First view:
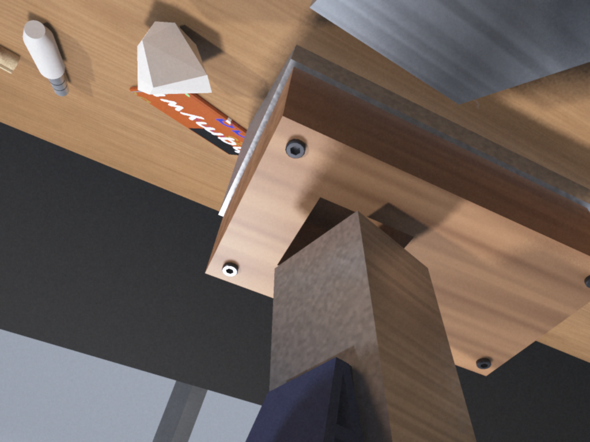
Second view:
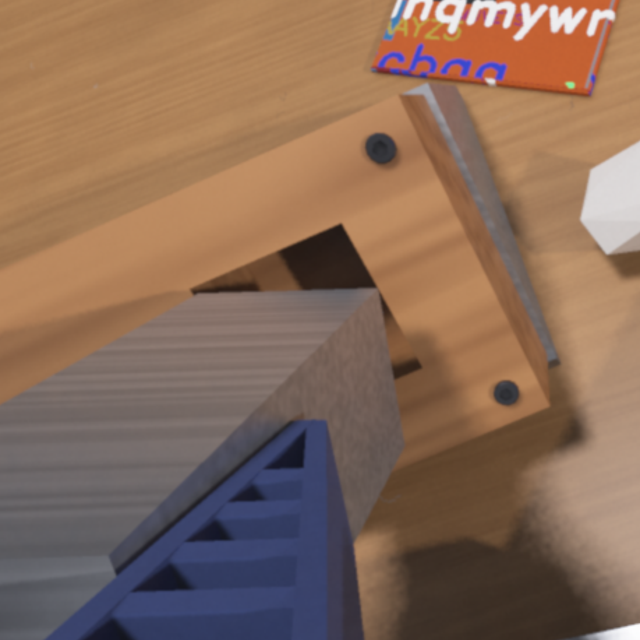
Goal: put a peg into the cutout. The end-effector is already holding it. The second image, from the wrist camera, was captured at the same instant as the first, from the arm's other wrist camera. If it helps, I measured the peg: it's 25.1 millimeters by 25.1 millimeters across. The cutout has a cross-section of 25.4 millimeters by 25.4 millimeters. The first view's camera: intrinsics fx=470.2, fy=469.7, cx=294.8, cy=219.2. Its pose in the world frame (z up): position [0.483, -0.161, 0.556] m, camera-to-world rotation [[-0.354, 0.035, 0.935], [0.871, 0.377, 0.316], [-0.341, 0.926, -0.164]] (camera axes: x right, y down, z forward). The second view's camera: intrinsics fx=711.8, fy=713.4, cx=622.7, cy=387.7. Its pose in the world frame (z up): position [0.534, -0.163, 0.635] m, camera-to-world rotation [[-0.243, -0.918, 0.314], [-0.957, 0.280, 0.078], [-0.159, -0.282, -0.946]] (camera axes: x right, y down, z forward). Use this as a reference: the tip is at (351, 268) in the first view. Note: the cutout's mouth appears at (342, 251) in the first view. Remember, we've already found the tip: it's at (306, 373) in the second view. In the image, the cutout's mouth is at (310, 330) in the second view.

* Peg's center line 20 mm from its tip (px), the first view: (360, 342)
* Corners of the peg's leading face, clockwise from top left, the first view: (274, 268), (357, 210), (427, 267), (345, 314)
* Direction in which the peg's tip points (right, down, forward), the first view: [0.00, -0.67, 0.74]
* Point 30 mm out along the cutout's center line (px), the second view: (237, 407)
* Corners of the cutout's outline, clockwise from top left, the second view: (189, 288), (341, 222), (422, 368), (282, 427)
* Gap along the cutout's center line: 9.3 mm
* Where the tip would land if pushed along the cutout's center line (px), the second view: (323, 352)
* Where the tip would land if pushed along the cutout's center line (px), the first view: (350, 241)
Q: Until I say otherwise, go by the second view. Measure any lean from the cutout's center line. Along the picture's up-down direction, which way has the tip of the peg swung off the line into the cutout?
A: Upward
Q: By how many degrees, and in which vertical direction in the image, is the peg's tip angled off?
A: 2° up
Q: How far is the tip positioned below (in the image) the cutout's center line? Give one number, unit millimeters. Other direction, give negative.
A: +3.8
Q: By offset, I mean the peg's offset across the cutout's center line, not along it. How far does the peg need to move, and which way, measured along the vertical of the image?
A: 3.8 mm toward the top
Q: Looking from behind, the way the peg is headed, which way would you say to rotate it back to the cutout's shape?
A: Counterclockwise.
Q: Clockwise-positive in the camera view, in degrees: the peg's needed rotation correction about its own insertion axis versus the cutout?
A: -20°
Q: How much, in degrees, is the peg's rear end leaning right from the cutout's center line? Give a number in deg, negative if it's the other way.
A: -5
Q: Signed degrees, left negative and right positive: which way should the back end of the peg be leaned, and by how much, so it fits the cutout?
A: +5°
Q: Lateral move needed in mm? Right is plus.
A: -1.4 mm
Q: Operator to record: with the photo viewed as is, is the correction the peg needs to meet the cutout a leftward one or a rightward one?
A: Leftward
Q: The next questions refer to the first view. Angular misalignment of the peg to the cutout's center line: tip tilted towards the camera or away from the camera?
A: Towards
